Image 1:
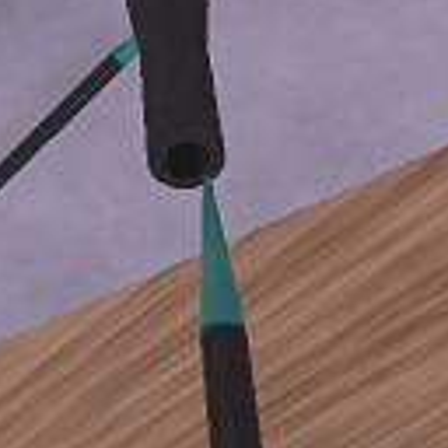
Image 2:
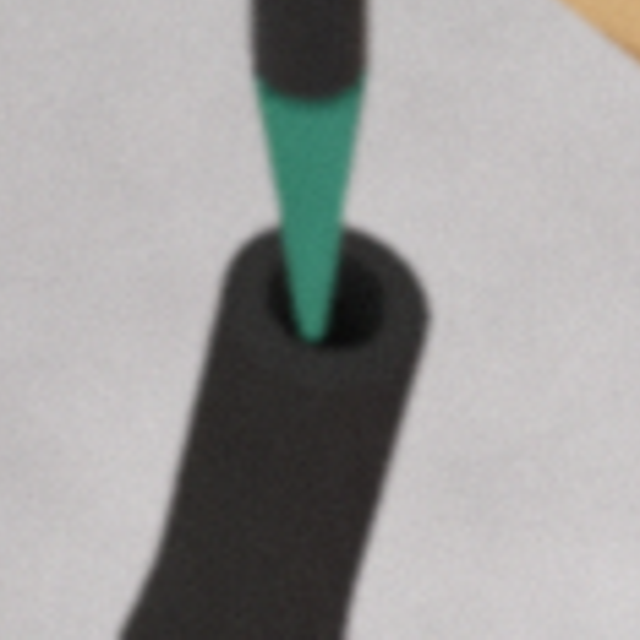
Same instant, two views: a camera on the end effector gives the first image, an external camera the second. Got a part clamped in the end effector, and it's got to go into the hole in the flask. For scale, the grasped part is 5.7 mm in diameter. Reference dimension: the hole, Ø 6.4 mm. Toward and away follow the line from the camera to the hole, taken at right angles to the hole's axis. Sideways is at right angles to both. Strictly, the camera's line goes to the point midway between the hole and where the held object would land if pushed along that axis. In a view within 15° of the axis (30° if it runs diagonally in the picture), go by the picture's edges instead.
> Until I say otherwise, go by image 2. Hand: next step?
Tilt the part's back end 8° right and 4° away from the camera, pivoting on its tip. Move the part 0.33 cm away from the camera. Then push it straight in.
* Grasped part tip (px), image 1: (206, 179)
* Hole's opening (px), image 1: (186, 160)
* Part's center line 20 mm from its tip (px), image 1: (219, 300)
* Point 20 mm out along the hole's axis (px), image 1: (198, 262)
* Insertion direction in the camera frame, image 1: [0.00, -0.52, 0.85]
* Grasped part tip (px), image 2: (312, 328)
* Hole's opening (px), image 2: (327, 300)
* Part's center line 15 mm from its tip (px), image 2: (310, 171)
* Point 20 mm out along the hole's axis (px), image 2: (385, 78)
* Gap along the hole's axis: 0.17 cm
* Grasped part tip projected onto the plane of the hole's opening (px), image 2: (307, 347)
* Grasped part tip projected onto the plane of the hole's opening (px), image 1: (205, 171)
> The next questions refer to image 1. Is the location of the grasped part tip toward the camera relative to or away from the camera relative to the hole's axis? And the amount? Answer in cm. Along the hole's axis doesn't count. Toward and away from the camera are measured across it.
0.22 cm away
